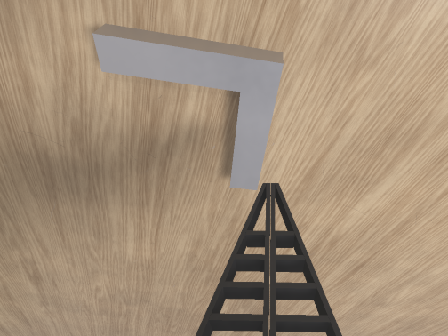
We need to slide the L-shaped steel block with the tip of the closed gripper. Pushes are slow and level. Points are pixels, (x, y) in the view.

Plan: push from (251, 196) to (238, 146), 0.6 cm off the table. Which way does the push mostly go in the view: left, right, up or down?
up

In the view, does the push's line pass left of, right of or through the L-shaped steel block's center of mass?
Through it

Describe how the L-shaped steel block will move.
It slides along with almost no turn.
